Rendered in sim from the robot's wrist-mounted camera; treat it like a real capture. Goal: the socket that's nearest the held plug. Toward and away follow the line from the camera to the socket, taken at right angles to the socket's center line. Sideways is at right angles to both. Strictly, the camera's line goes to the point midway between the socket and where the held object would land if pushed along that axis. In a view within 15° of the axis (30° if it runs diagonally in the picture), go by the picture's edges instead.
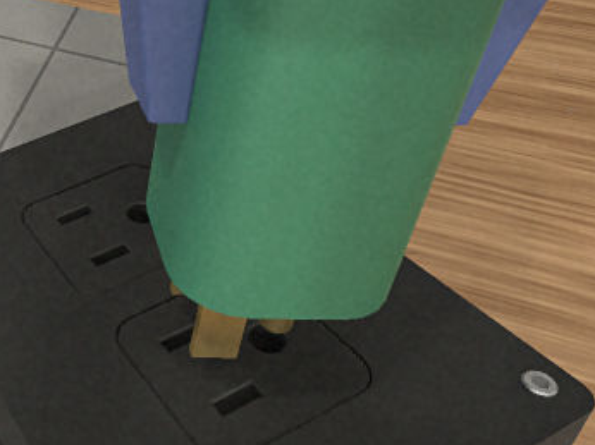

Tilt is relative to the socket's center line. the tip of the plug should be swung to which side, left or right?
right
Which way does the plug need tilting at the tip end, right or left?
Right
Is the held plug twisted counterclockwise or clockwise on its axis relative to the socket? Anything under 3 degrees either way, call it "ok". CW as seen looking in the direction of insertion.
clockwise
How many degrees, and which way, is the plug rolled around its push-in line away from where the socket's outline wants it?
24° clockwise.
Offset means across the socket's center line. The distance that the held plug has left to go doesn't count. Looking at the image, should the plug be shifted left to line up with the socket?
No
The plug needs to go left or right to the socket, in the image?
Right
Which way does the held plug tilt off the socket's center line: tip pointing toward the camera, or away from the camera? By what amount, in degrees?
7 degrees toward
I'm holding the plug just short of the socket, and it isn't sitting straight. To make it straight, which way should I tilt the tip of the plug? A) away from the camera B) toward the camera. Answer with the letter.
A
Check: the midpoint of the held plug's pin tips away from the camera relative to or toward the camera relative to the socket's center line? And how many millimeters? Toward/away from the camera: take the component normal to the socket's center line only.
0.4 mm away
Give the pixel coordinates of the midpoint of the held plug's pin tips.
(235, 323)
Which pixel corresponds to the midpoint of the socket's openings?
(236, 352)
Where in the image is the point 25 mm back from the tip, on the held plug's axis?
(270, 188)
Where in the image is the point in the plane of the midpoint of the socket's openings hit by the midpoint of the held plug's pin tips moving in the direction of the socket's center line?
(232, 348)
